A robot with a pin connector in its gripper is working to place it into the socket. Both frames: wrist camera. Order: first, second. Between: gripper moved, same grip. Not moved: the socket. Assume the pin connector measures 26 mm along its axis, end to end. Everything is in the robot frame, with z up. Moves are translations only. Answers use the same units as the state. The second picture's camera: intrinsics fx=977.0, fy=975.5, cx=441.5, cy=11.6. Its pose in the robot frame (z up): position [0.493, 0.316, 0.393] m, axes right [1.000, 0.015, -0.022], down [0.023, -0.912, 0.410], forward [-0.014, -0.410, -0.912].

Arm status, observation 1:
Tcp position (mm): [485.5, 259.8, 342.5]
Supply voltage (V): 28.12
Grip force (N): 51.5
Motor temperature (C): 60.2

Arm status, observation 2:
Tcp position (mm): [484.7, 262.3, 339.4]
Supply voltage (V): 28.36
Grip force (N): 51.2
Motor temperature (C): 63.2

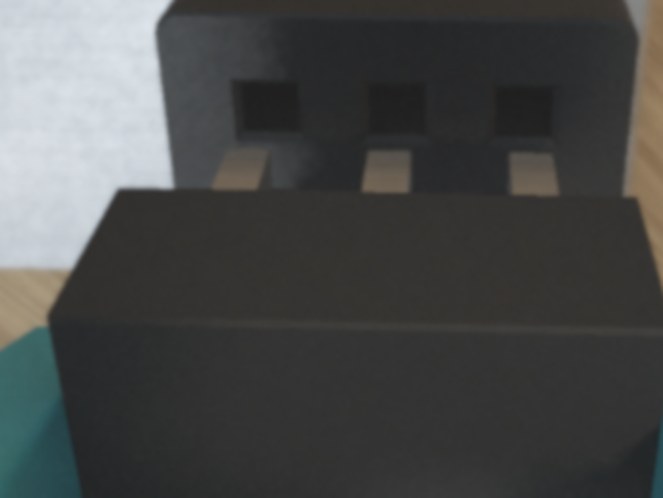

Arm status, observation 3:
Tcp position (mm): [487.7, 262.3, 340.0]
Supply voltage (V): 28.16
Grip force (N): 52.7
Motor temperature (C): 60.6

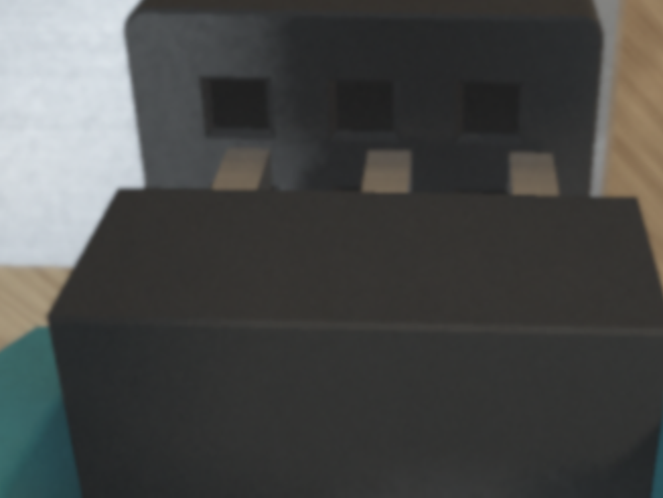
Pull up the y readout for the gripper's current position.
262.3 mm

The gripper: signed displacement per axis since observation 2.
[3.0, 0.0, 0.6]
